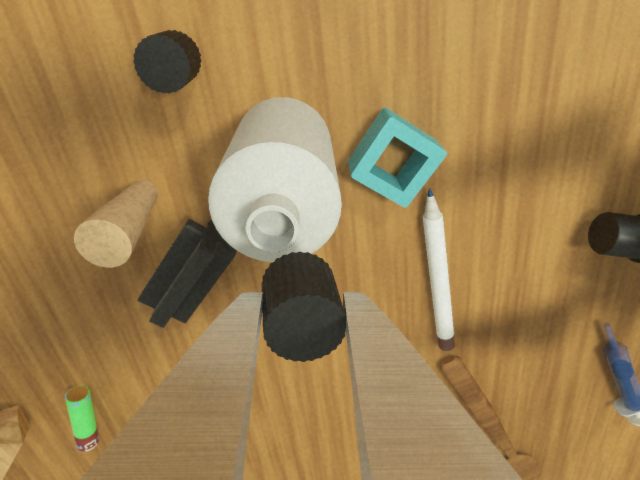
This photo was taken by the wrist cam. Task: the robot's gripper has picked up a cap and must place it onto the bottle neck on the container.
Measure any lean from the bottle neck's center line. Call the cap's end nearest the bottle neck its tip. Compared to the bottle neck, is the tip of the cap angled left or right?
Left.

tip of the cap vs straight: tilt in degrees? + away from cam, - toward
+2.3°

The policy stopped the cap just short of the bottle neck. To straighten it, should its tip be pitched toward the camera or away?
Its tip should be pitched toward the camera.

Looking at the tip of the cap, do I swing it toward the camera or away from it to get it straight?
Toward

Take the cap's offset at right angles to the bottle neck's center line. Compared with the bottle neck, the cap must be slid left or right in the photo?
Left

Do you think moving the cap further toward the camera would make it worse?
No

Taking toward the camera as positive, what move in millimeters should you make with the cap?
10 mm

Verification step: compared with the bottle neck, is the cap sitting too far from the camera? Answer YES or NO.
YES
